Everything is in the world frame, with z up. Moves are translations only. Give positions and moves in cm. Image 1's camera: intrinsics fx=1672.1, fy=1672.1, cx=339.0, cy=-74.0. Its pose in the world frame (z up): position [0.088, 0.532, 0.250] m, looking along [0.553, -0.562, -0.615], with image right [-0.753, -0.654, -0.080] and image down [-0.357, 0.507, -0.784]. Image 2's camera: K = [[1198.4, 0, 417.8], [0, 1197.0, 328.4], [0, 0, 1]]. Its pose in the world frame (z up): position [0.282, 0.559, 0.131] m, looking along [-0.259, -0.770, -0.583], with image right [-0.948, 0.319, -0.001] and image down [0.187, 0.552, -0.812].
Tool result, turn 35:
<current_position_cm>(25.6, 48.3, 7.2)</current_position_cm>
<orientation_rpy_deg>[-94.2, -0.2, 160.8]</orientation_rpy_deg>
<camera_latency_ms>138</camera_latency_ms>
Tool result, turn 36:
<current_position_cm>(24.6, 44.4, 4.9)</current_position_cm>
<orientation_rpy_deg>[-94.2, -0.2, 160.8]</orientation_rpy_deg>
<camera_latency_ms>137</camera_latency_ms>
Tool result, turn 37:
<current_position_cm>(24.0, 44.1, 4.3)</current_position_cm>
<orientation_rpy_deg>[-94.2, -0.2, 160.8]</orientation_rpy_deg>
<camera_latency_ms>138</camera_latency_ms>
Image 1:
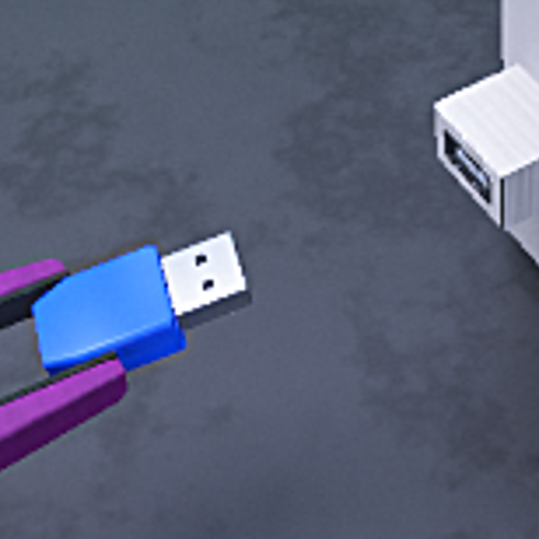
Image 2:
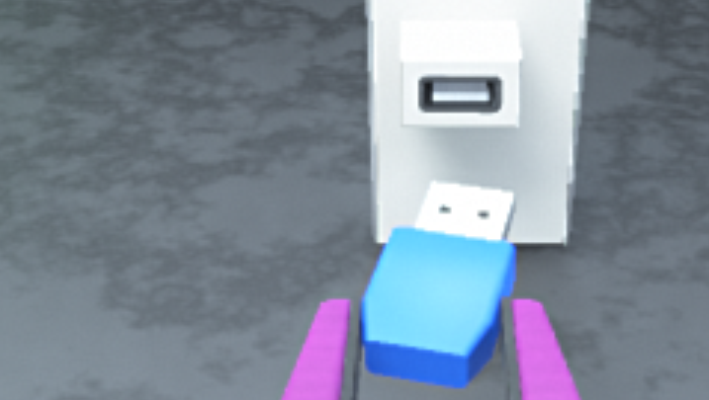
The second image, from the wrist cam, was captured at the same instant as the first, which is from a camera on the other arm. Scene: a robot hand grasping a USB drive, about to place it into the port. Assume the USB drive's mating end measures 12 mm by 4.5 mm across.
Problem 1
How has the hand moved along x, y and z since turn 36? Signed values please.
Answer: (-0.6, -0.3, -0.6)
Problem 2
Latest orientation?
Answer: [-94.2, -0.2, 160.8]
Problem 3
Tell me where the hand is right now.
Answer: (24.0, 44.1, 4.3)
